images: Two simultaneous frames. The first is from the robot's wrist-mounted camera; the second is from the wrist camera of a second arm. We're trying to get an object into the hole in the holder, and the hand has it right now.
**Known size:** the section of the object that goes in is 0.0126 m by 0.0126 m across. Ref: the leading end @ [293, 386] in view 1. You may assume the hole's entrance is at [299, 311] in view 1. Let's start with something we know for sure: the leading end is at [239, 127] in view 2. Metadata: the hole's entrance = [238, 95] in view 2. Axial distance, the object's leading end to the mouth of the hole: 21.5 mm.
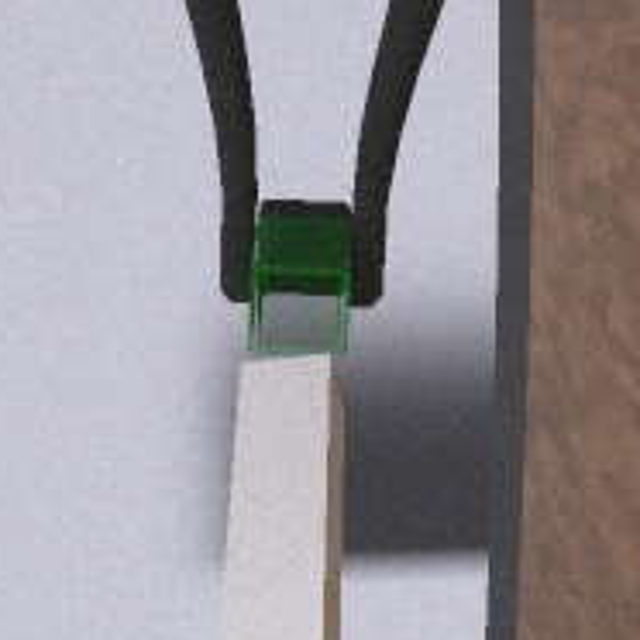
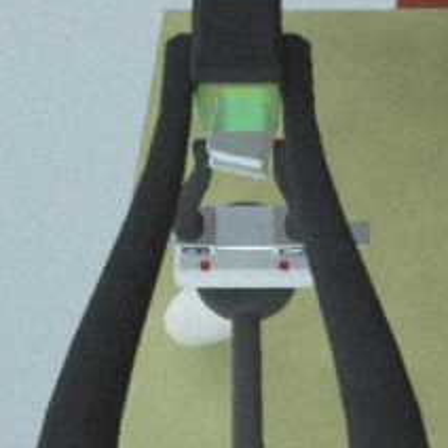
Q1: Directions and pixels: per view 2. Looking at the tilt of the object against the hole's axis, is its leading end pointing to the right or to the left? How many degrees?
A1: Left, 1°
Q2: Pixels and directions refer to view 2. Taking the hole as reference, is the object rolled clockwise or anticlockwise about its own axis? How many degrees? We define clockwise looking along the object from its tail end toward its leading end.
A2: Anticlockwise, 12°
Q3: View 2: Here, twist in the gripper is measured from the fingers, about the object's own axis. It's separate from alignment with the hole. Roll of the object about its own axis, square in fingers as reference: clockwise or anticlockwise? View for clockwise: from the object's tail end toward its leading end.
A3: Anticlockwise
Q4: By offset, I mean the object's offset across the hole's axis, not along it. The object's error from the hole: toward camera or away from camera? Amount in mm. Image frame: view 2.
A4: Away from camera, 1.5 mm.
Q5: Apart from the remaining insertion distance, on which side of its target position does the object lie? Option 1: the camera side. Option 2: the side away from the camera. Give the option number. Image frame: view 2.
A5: 2
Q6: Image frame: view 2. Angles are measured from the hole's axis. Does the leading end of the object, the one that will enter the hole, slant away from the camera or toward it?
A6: toward
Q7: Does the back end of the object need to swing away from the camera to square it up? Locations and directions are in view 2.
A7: No
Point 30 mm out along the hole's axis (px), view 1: [293, 406]
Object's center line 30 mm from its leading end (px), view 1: [285, 554]
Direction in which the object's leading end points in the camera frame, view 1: [0.03, -0.85, 0.52]
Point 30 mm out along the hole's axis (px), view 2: [240, 147]
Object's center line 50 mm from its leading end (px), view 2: [242, 140]
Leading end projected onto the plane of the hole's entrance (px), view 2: [237, 88]
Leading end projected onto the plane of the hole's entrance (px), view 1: [297, 320]
